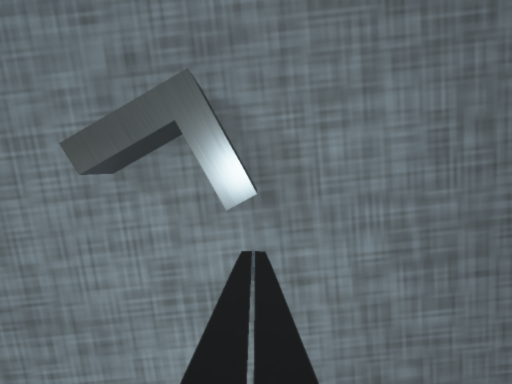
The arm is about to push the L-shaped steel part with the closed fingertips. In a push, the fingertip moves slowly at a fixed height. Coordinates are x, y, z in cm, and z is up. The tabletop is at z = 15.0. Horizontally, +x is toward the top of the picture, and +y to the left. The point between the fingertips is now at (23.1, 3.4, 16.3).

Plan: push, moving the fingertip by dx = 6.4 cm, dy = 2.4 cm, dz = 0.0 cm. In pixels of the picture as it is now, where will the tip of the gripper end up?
(218, 167)

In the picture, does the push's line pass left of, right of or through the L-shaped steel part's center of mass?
Right of it

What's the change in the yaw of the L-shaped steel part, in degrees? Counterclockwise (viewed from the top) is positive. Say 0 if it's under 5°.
14

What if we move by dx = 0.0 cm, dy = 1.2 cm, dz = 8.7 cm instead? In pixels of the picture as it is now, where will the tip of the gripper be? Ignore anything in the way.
(215, 357)

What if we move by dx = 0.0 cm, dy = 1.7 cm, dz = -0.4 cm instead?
(231, 253)

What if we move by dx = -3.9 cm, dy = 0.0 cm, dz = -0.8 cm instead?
(253, 301)
